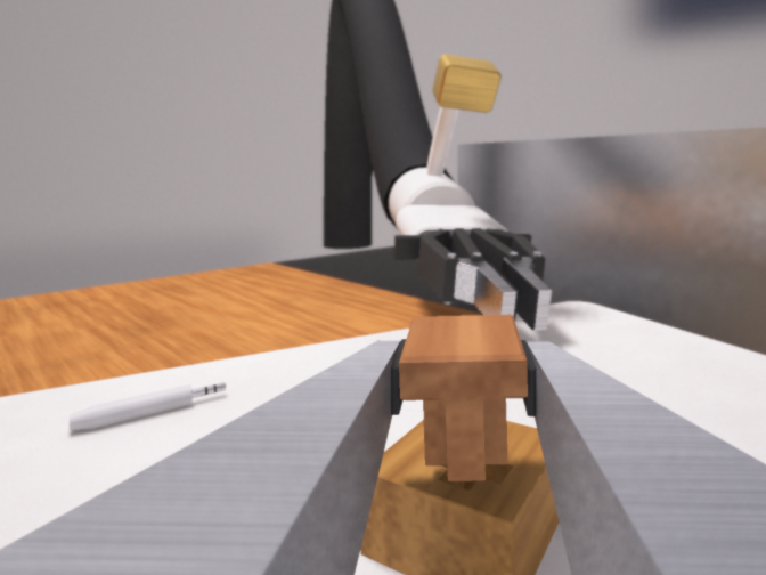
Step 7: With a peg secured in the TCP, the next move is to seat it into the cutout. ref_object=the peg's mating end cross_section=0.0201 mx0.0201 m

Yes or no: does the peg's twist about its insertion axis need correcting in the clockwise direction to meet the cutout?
Yes

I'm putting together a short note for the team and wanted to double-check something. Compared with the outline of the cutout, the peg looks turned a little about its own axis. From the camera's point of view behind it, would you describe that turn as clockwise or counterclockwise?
Counterclockwise

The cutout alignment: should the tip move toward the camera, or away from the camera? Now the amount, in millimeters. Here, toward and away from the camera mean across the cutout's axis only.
away, 6.6 mm

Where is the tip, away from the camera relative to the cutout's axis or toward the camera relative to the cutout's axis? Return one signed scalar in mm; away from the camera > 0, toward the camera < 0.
-6.6

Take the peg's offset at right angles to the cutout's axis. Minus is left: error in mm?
-1.3 mm

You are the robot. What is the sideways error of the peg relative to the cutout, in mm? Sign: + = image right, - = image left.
-1.3 mm

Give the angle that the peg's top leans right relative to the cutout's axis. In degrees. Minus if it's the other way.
-1.8

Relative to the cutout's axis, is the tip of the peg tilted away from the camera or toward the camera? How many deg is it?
away, 3.0 degrees

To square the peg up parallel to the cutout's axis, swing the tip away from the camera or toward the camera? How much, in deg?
toward, 3.0 degrees

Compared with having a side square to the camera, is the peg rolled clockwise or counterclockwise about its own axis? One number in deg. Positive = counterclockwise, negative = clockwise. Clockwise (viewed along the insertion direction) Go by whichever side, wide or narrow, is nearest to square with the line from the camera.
-0.7
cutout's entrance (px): [471, 464]
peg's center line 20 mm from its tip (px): [464, 377]
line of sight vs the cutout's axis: 59.9 degrees
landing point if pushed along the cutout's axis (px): [466, 479]
